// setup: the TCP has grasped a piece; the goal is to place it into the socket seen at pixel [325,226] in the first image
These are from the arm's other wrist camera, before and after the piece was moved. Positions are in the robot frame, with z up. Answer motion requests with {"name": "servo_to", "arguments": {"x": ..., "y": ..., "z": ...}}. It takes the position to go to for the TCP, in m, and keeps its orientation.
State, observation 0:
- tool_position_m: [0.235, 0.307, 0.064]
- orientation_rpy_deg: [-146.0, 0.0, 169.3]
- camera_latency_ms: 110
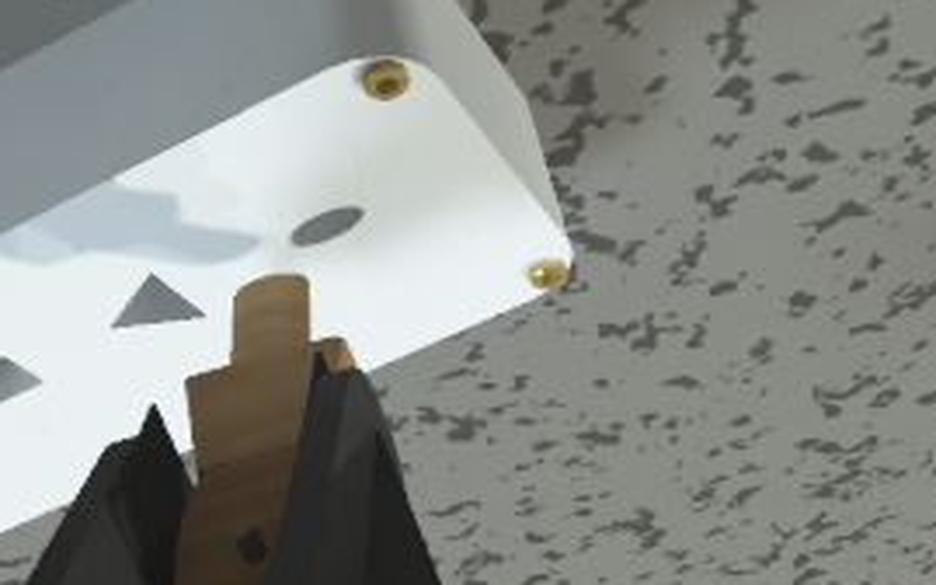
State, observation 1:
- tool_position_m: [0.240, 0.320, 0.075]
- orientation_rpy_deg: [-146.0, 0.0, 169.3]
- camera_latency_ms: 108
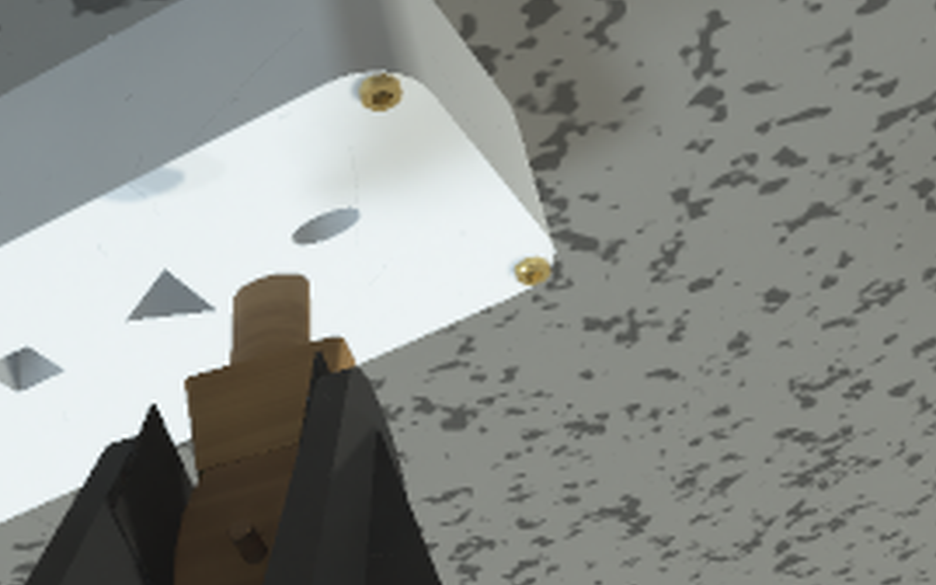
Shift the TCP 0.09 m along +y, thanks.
{"name": "servo_to", "arguments": {"x": 0.240, "y": 0.410, "z": 0.075}}

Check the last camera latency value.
108 ms
